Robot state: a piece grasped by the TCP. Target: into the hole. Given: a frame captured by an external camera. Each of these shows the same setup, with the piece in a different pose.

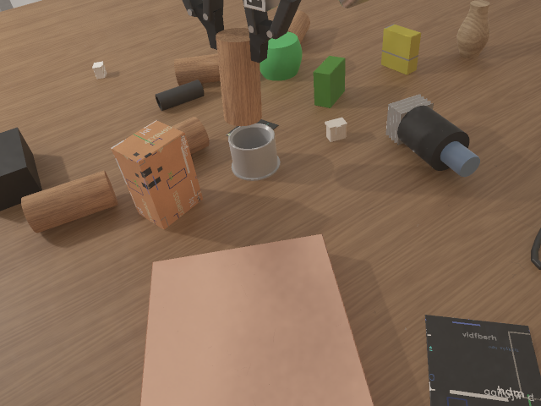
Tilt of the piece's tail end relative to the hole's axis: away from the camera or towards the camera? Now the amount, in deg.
3 degrees away
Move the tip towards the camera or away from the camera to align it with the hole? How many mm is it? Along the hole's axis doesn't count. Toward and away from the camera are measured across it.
4.7 mm away
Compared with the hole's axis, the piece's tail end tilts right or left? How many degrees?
5 degrees right
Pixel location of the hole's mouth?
x=251, y=135
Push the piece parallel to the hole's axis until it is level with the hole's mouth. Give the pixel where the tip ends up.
x=246, y=139
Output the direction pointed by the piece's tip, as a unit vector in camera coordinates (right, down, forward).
[0.02, 0.77, 0.63]

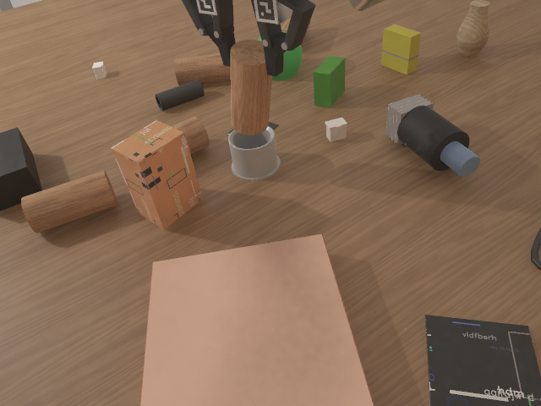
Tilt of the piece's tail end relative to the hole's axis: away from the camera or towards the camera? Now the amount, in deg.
11 degrees towards
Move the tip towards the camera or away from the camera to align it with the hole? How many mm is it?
4.4 mm away
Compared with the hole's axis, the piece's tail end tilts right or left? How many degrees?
8 degrees right
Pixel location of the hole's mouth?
x=251, y=135
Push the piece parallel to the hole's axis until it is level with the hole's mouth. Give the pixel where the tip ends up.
x=252, y=138
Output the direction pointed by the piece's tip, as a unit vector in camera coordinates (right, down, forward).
[-0.06, 0.61, 0.79]

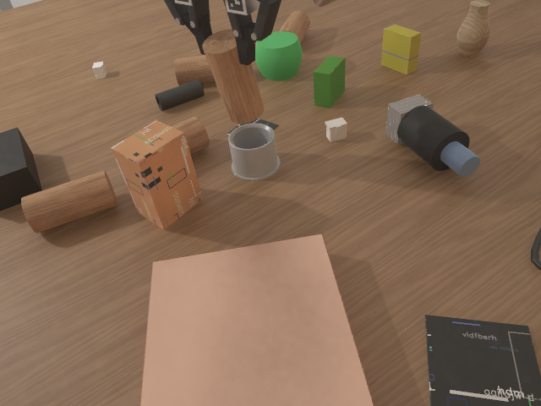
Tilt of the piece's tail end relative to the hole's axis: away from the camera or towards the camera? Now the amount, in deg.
7 degrees towards
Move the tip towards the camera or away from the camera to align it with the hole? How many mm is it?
7.1 mm towards
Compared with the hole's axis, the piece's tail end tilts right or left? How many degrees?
8 degrees left
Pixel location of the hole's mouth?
x=251, y=135
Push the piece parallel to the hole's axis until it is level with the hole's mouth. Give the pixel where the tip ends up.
x=249, y=131
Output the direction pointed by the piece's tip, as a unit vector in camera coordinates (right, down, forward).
[0.22, 0.62, 0.76]

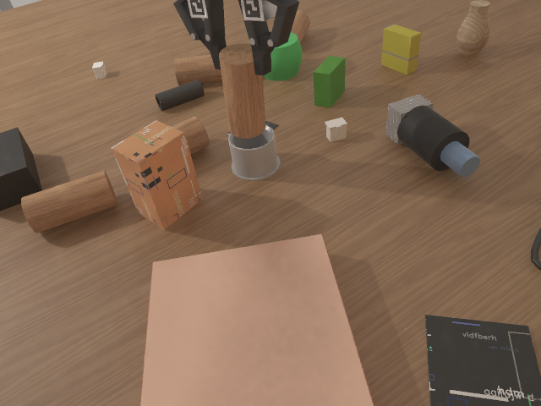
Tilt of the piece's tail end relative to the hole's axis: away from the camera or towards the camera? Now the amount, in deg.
5 degrees towards
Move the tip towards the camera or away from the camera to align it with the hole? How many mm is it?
2.3 mm away
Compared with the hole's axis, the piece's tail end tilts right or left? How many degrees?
3 degrees right
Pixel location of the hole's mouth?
x=251, y=135
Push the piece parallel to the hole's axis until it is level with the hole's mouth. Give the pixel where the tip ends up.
x=249, y=137
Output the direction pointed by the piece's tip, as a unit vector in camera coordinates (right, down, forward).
[0.04, 0.68, 0.73]

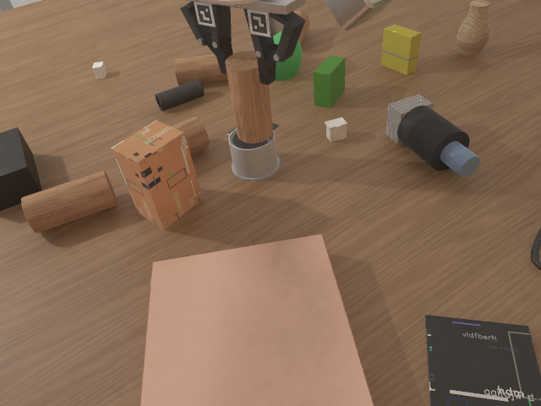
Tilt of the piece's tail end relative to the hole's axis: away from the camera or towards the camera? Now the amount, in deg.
2 degrees towards
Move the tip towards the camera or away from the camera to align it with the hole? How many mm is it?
0.4 mm towards
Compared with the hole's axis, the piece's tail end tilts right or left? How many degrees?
1 degree right
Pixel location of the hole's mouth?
x=251, y=135
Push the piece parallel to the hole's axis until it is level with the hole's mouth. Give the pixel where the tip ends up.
x=255, y=135
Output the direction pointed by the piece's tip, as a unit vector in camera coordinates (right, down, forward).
[0.08, 0.71, 0.70]

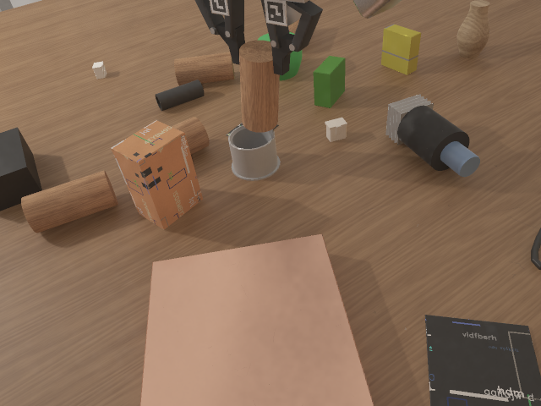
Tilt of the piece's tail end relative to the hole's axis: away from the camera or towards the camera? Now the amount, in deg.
8 degrees towards
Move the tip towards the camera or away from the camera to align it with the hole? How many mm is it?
7.8 mm towards
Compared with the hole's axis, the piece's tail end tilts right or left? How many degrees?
6 degrees right
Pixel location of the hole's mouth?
x=251, y=135
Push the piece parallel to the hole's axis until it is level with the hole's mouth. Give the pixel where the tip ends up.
x=261, y=129
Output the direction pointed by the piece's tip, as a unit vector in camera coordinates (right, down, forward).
[-0.02, 0.65, 0.76]

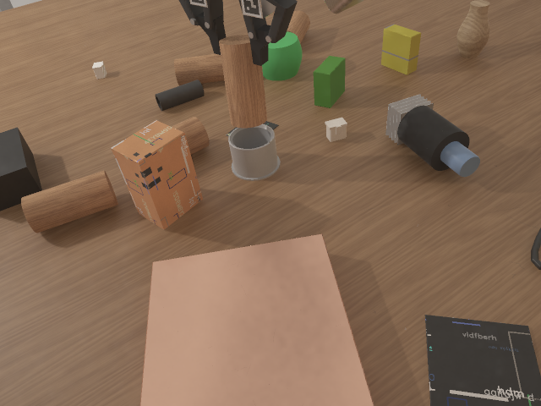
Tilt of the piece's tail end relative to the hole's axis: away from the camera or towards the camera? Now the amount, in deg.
9 degrees away
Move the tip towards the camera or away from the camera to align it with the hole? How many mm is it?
2.7 mm towards
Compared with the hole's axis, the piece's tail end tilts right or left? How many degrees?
2 degrees right
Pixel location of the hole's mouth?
x=251, y=135
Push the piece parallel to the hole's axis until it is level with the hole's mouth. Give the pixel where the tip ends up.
x=251, y=134
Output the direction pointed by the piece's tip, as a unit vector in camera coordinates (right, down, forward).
[0.09, 0.84, 0.54]

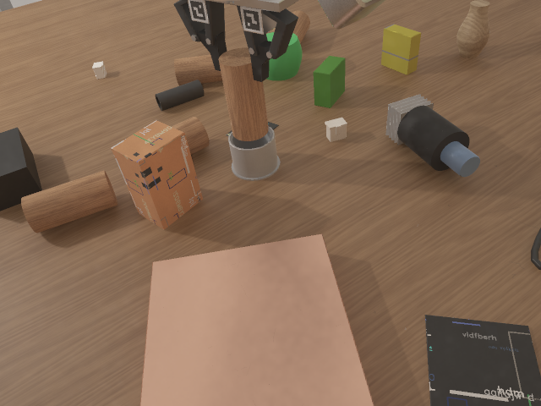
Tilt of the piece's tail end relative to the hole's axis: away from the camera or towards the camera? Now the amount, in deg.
0 degrees
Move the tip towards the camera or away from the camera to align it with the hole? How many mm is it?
0.0 mm
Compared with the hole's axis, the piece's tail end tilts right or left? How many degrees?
0 degrees
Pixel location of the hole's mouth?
x=251, y=135
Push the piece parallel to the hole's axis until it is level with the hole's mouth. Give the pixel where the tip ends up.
x=251, y=135
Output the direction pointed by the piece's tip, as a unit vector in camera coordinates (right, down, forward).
[0.10, 0.73, 0.67]
